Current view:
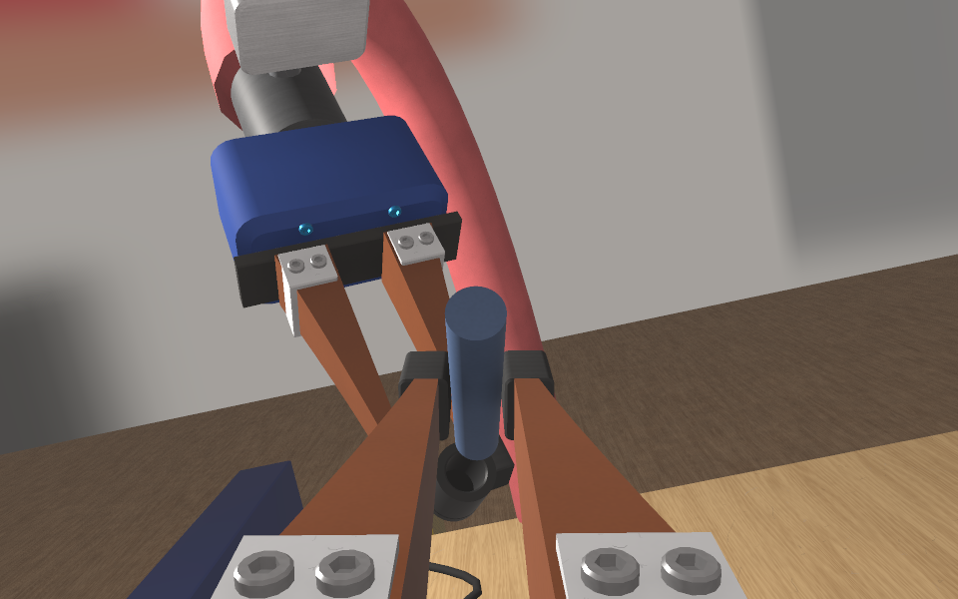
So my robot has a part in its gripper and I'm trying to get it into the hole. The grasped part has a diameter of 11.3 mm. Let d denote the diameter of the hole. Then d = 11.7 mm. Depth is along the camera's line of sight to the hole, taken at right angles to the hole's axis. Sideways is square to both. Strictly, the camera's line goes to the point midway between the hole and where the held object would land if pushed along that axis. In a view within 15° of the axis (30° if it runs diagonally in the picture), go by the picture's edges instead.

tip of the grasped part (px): (476, 439)
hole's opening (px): (466, 471)
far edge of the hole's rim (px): (476, 454)
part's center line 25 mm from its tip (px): (476, 403)
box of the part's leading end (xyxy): [455, 418, 498, 460]
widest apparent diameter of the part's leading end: 43 px
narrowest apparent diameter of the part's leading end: 41 px
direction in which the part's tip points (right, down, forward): [0.00, 0.50, 0.87]
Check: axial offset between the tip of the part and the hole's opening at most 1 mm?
no
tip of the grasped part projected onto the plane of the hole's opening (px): (459, 468)
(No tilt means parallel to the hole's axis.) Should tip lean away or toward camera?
toward
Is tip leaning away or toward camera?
away
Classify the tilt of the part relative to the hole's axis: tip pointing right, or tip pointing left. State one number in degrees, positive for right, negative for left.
10
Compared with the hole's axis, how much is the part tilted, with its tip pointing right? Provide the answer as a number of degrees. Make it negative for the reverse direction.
10
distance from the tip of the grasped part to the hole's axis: 2.2 mm
